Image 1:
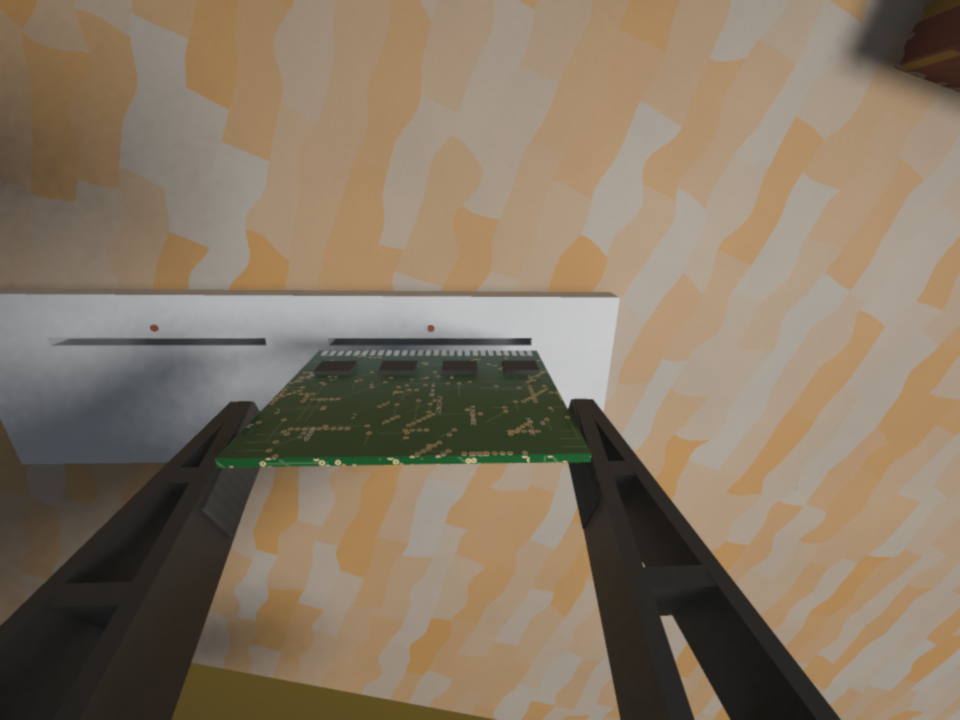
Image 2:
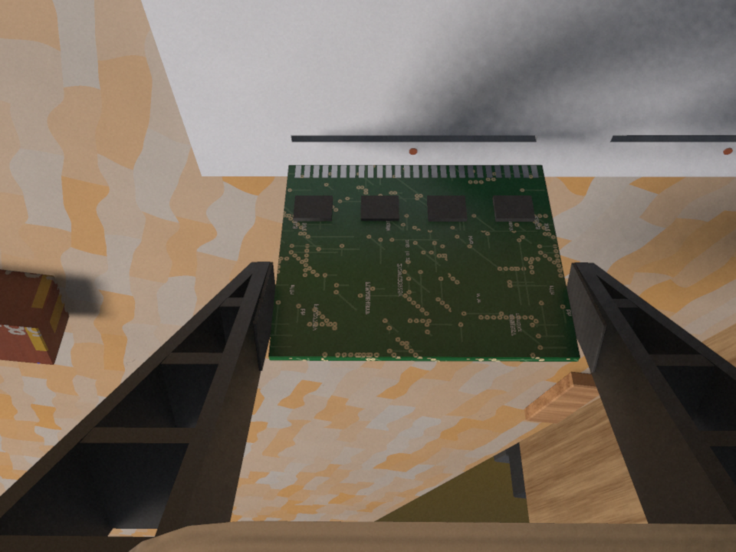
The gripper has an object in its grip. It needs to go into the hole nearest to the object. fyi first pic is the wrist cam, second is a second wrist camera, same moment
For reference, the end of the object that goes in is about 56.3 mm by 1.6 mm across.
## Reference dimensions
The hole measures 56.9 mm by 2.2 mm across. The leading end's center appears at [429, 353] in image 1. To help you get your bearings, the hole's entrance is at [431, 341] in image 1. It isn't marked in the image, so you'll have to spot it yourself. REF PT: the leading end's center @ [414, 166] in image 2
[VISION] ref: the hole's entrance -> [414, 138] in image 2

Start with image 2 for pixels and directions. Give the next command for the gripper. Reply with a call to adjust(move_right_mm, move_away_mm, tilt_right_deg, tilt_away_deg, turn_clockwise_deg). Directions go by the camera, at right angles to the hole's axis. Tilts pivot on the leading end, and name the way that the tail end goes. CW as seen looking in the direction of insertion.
adjust(0.1, 0.2, 0, 0, 0)
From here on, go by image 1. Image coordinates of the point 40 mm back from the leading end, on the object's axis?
[412, 435]
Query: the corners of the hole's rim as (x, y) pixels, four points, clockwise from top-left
[329, 337], [530, 337], [530, 345], [330, 345]
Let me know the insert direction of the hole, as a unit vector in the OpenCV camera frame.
[-0.05, -0.36, 0.93]
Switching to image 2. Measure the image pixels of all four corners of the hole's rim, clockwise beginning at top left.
[291, 135], [537, 135], [535, 142], [292, 142]
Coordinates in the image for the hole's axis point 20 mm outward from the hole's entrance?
[417, 205]
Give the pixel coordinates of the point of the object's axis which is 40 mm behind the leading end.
[422, 324]
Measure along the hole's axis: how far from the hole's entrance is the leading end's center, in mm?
8.9 mm
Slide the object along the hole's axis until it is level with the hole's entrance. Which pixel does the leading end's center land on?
[413, 138]
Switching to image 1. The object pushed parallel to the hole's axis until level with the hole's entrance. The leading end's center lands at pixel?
[431, 342]
